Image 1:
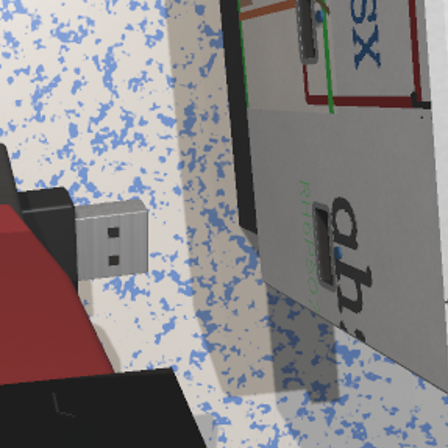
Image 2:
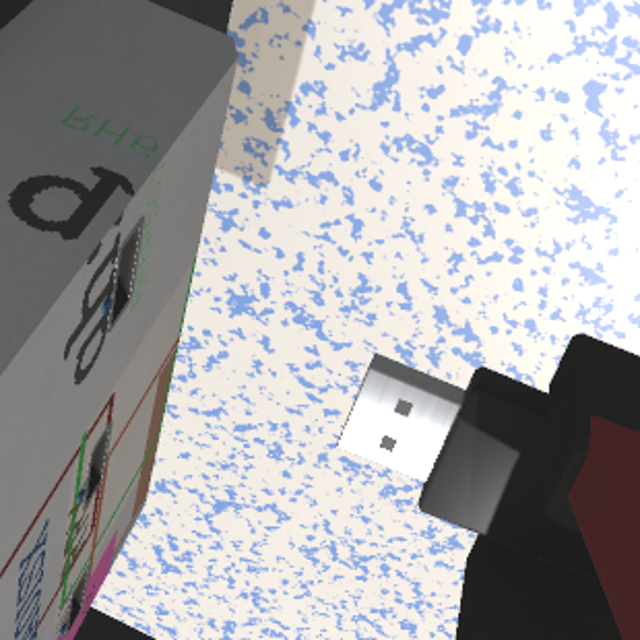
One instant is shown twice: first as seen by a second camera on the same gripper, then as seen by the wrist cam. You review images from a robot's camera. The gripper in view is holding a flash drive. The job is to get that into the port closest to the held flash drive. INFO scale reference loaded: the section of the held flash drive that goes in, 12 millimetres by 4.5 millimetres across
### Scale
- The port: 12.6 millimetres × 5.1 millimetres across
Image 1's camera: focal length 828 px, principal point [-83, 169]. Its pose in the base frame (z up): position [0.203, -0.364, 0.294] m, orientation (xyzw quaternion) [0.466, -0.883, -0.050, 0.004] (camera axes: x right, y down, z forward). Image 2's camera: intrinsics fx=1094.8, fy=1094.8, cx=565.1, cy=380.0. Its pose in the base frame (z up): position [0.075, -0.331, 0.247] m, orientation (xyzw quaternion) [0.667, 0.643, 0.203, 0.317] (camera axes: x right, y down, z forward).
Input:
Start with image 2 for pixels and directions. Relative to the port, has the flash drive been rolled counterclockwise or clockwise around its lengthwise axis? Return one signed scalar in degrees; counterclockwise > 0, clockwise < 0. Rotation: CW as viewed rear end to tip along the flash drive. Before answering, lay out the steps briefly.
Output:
Across its tip, its midline runs from [338, 439] to [372, 358]
Matched to the port, that would run from [343, 429] to [367, 368]
So it's rolled about 20° clockwise
Final answer: -20
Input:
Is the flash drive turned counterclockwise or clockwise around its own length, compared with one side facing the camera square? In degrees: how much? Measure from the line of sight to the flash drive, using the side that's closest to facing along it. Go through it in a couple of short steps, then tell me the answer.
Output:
Across its tip, its midline runs from [338, 439] to [372, 358]
Square to the camera, that would run from [335, 445] to [374, 354]
So it's rolled about 28° counterclockwise
Final answer: 28 degrees counterclockwise
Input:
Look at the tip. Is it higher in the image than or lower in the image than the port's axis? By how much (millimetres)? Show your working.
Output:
Tip at [355, 399], port at [125, 275]
Gap along the axis ≈ 29.2 mm
Pushed straight in, it lands at [118, 310]
Its miss has a component of 34.8 px down in the image
Scale that way ≈ 8.66 px/mm
Offset = 34.8 / 8.66 = 4.0 mm
Final answer: 4.0 mm lower
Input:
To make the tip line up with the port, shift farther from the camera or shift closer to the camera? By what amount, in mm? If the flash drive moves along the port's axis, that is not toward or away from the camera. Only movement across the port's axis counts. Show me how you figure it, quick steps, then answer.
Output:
Image 2: tip at [355, 399], port at [125, 275]
Image 1: tip at [144, 235], port at [324, 246]
Let g be the gap along the axis, d the offset away from image 2's camera, and s the offset downward in image 2
s ≈ 4.0 mm
In image 2 it looks 29.3 mm out along the axis: 0.98 g + 0.22 d = 29.3
In image 1 it looks -5.0 mm across the axis (down is positive): -0.87 d - 0.49 s = -5.0
Solving: g = 29.1 mm, d = 3.5 mm
Final answer: 3.5 mm closer
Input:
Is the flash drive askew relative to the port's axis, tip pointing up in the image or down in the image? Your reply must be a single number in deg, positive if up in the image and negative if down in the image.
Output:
1
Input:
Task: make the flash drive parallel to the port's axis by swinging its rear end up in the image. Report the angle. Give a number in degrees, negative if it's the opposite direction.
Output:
1
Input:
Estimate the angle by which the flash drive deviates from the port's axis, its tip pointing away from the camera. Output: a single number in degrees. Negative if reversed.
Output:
1
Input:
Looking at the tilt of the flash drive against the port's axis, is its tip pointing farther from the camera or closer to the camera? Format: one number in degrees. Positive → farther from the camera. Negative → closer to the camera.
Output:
1
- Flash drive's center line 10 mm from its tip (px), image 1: [84, 242]
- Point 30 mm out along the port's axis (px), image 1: [142, 266]
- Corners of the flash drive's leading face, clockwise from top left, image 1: [140, 197], [148, 210], [148, 273], [140, 259]
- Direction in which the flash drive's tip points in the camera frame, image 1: [0.99, -0.12, -0.02]
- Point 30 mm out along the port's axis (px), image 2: [373, 370]
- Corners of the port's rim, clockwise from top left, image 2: [140, 222], [128, 299], [110, 326], [121, 249]
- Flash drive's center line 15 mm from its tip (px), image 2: [469, 446]
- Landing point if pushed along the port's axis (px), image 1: [323, 215]
